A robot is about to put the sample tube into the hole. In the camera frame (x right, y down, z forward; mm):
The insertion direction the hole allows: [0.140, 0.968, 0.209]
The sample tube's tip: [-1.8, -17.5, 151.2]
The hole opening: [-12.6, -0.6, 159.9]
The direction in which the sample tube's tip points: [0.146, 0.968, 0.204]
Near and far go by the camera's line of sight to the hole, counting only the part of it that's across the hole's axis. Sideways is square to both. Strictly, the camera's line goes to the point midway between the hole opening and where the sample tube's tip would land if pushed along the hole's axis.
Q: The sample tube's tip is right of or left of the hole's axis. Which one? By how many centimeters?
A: 1.29 cm right
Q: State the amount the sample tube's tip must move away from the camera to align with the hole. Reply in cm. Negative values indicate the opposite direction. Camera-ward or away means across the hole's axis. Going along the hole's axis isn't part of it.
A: 0.58
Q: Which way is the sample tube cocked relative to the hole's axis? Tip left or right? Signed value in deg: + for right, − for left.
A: 0
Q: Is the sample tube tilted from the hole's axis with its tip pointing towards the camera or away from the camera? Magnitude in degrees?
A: 0 deg
